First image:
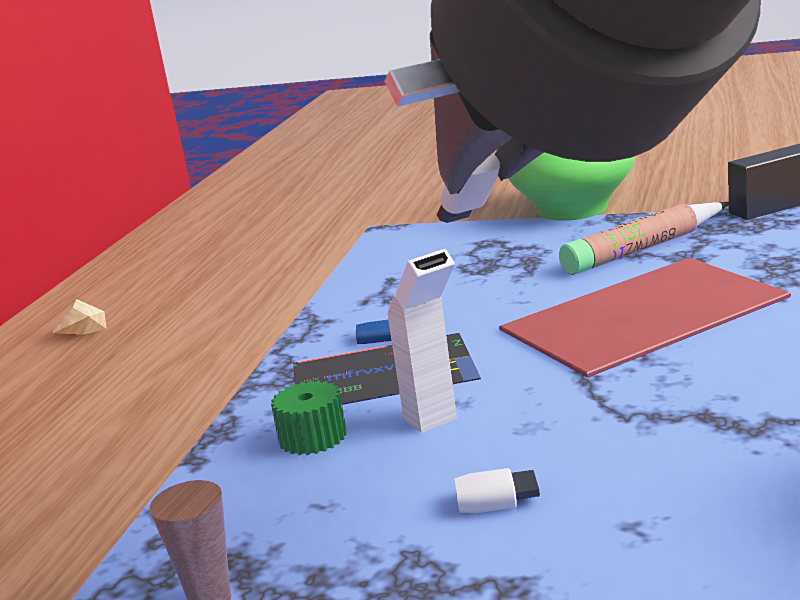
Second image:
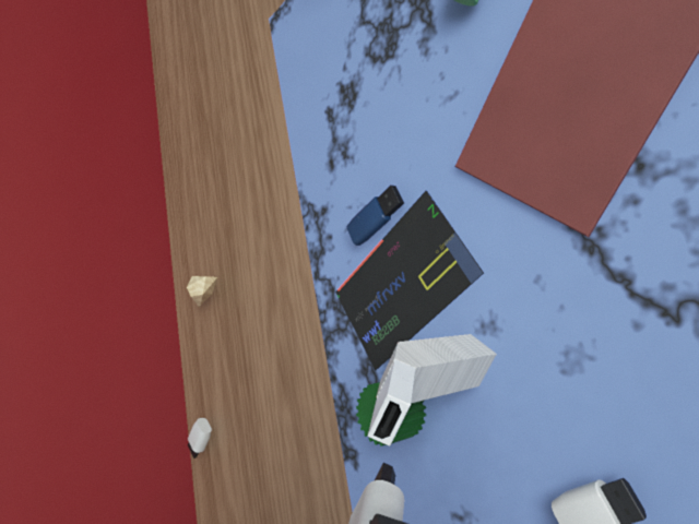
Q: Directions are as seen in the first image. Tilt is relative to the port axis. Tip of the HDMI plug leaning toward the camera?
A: Yes
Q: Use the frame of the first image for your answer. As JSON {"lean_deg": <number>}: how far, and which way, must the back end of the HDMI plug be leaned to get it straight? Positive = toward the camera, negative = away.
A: {"lean_deg": 1.8}
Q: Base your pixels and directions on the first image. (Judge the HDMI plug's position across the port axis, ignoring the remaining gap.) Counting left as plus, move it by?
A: 1.5 mm
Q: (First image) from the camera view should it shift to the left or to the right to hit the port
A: to the left
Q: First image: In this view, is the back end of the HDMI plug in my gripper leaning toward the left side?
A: No
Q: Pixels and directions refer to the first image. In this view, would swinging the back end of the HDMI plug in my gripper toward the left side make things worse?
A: No
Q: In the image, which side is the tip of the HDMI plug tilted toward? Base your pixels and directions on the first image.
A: Left
